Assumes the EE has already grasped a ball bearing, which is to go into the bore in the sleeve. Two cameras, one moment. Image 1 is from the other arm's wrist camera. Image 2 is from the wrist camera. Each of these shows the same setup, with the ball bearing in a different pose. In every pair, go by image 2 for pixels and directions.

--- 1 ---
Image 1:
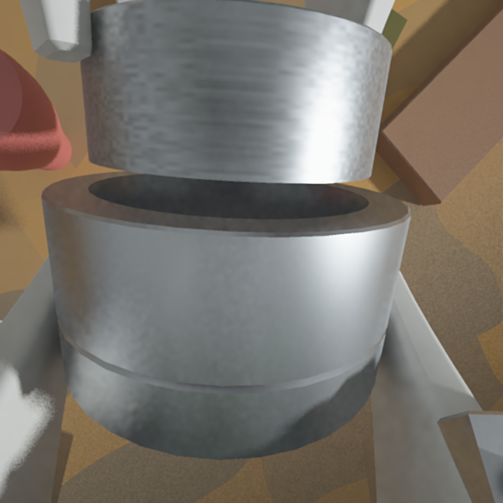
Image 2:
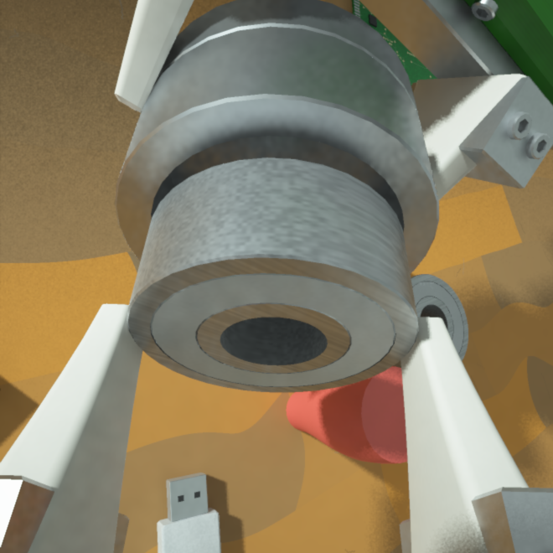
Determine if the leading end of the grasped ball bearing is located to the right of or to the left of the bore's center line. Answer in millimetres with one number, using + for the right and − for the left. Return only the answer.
0
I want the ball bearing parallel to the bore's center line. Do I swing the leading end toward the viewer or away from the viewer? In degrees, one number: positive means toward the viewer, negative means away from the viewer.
0.0
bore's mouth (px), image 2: (278, 242)
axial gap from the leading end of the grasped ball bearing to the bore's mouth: 4 mm

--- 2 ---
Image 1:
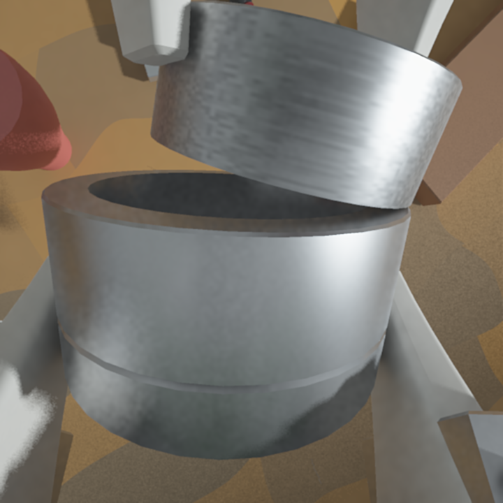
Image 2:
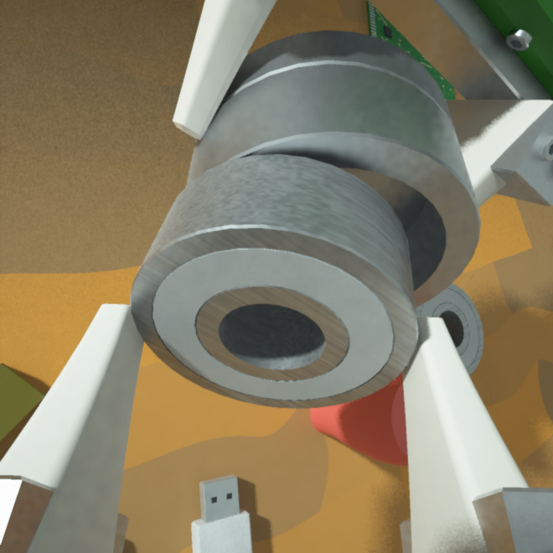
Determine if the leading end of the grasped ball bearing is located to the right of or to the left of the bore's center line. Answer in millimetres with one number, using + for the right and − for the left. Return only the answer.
-8
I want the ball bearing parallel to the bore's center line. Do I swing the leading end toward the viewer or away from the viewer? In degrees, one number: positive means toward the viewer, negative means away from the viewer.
10.0
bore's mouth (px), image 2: (325, 259)
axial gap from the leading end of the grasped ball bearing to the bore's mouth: 5 mm

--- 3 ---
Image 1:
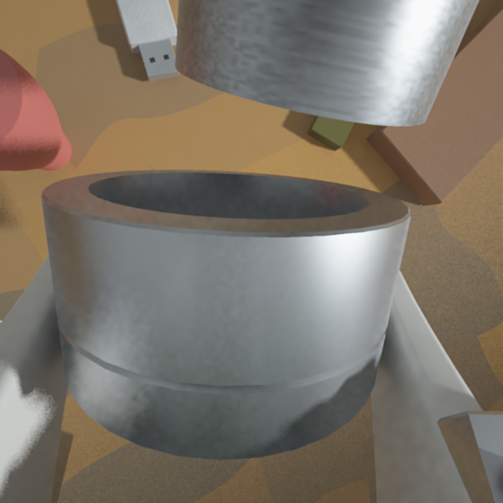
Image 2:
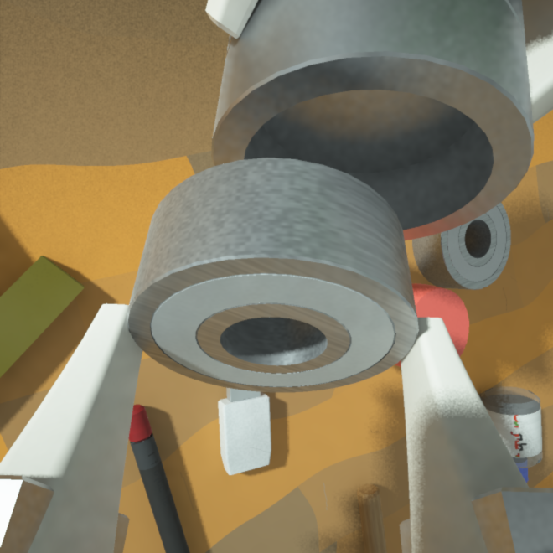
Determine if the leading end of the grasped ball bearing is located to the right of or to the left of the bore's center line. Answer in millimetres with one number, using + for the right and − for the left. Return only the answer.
-15
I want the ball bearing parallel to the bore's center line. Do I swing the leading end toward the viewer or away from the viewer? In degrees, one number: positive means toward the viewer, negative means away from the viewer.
15.8
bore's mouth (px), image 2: (362, 180)
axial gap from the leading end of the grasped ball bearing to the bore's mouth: 18 mm

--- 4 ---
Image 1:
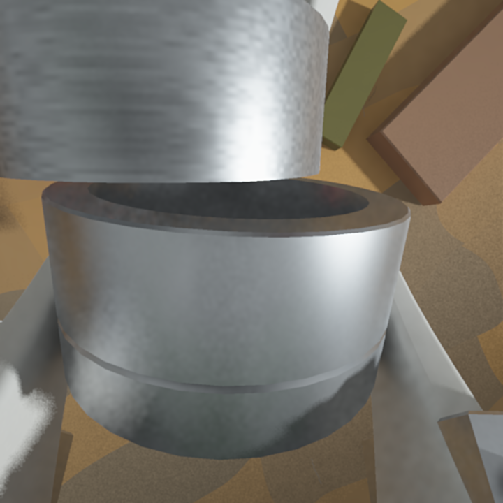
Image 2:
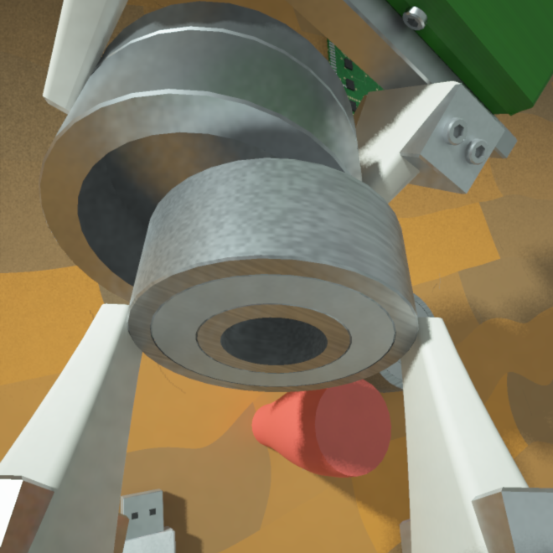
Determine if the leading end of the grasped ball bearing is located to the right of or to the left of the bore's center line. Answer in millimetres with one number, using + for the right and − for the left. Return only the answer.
13
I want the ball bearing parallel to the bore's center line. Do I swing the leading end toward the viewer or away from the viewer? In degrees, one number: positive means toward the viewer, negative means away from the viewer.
-3.2
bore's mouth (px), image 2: (210, 243)
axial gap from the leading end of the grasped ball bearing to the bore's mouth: 4 mm
